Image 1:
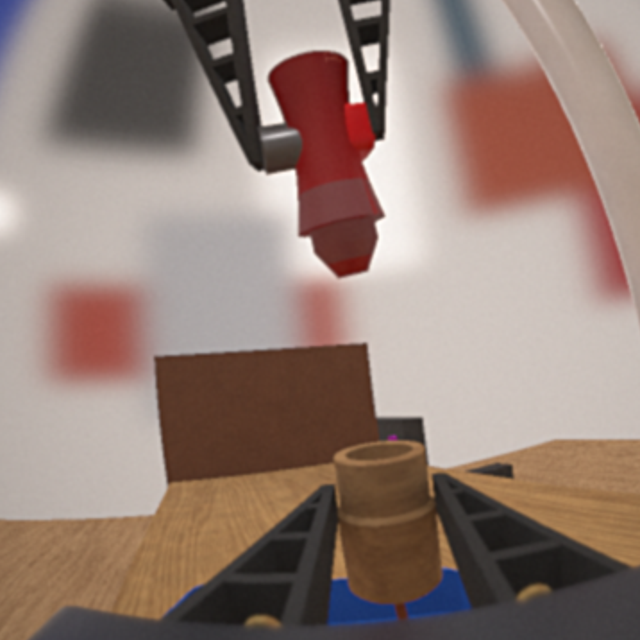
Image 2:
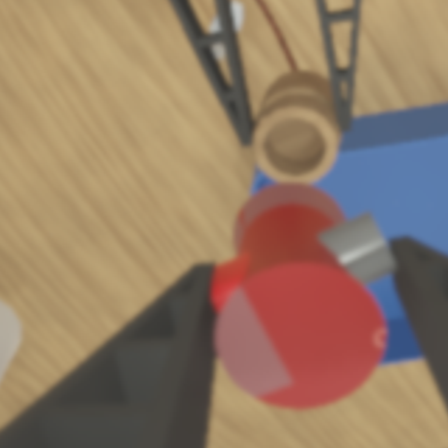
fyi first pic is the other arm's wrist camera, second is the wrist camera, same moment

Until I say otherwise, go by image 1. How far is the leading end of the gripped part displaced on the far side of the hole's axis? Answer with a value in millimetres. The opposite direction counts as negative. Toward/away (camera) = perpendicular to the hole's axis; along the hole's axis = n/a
0.0
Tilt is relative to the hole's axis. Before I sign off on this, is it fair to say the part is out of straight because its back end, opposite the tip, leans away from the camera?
No
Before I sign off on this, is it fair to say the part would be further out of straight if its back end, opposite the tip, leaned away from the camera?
No
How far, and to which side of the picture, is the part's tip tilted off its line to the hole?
7° to the right
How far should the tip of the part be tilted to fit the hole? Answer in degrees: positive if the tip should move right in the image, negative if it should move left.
-7°
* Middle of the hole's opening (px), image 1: (379, 451)
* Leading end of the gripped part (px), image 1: (353, 275)
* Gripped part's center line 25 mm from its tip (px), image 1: (335, 197)
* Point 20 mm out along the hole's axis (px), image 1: (371, 387)
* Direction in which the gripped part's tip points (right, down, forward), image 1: [0.22, 0.97, 0.11]
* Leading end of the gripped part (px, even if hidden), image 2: (288, 218)
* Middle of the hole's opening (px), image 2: (294, 147)
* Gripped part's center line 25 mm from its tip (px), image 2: (292, 250)
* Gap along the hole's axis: 54.7 mm
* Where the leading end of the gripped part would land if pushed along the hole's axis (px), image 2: (300, 146)
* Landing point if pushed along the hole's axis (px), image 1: (372, 452)
